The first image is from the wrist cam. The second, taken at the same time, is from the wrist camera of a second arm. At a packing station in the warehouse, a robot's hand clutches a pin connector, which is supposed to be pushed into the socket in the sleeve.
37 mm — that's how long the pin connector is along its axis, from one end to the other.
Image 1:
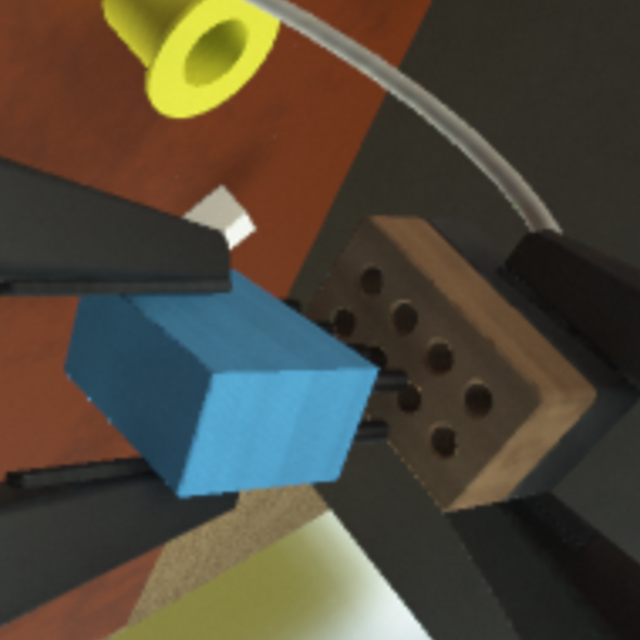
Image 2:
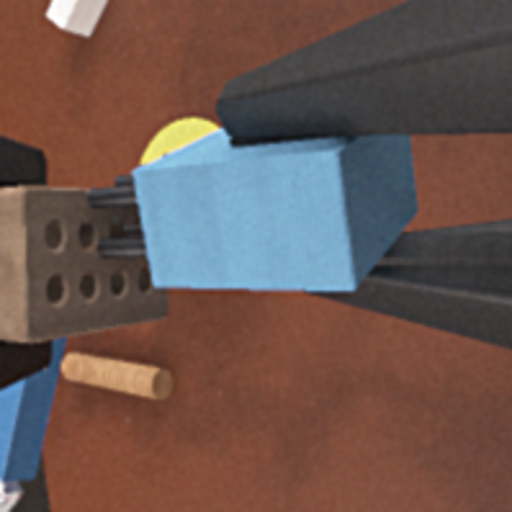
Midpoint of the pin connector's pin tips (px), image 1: [335, 366]
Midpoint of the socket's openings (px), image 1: [404, 358]
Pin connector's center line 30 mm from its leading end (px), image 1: [170, 371]
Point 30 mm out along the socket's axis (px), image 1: [239, 368]
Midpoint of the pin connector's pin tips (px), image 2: [135, 202]
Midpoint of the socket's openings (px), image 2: [104, 259]
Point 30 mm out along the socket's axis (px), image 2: [297, 260]
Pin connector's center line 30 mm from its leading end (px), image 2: [329, 189]
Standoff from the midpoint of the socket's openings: 0.9 mm
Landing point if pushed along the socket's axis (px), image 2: [131, 202]
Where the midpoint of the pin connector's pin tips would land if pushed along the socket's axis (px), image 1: [340, 366]
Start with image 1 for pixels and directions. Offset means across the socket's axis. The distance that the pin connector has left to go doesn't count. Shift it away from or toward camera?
Toward
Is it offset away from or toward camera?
Away
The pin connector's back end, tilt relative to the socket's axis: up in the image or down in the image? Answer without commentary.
Up
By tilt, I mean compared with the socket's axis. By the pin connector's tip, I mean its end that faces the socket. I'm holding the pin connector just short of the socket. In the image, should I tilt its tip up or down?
Up
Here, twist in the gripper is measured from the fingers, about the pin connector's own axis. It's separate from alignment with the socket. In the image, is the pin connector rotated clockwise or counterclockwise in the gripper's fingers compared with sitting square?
clockwise
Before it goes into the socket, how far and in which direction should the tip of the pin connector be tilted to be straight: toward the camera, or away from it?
2° away from the camera
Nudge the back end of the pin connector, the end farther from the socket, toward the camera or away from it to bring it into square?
Toward the camera
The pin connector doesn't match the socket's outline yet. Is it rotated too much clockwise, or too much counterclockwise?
It's rotated too much counterclockwise.
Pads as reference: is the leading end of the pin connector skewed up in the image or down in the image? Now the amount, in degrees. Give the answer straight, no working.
Down, 2°
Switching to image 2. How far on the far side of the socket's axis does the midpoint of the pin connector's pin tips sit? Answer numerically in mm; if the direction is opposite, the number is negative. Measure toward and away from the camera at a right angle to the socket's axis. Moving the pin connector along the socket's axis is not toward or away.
+8.0
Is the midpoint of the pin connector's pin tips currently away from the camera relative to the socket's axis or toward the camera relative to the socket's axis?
Away
